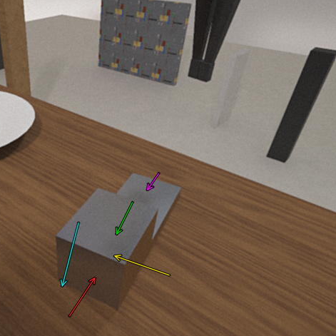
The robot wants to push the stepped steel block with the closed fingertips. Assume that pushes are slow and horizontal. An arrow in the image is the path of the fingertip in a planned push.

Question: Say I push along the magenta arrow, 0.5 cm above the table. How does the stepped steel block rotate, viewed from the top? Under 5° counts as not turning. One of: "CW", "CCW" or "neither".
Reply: neither
